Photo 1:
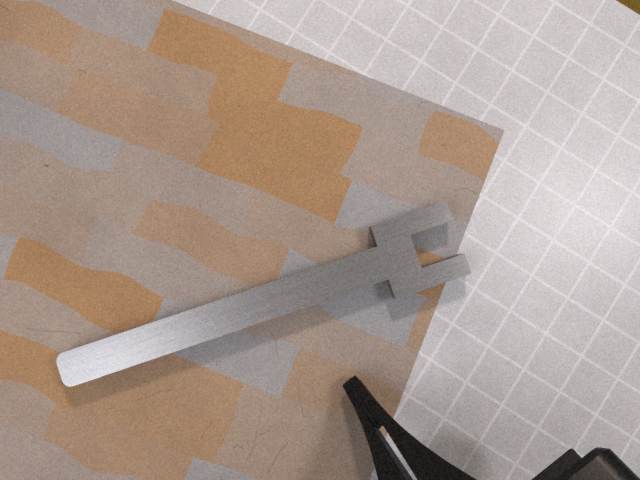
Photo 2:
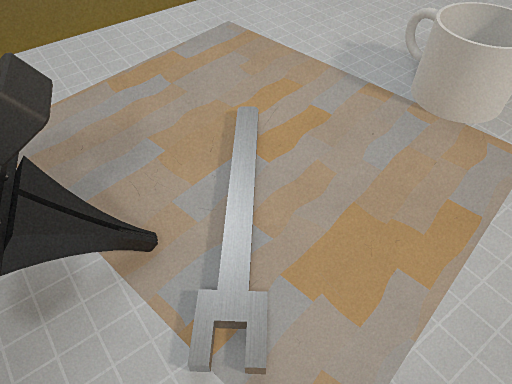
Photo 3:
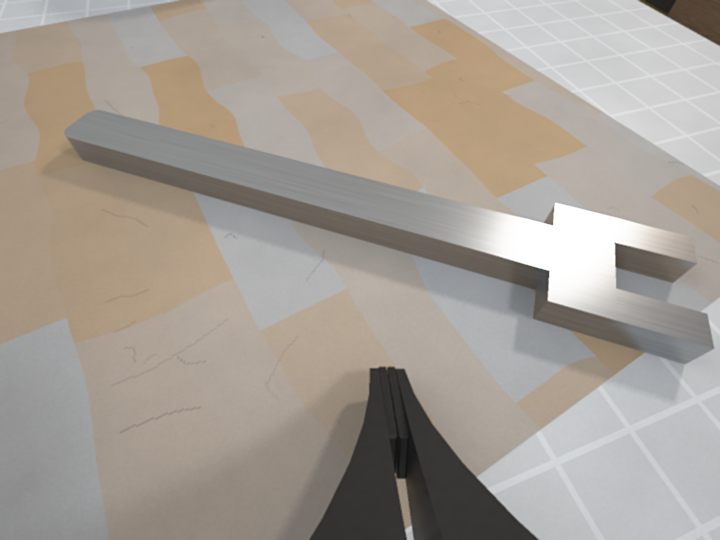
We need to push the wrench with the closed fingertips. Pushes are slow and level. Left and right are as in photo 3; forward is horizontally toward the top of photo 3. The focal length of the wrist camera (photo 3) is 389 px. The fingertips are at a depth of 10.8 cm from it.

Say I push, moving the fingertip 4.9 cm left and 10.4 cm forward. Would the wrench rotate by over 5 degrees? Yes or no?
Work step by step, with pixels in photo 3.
The push goes from [385, 383] to [263, 143].
In photo 3, it goes mostly up.
The center of mass is at [372, 211].
The push's line passes left of the center of mass.
Pushing up, left of the center of mass, turns it clockwise.
Answer: Yes
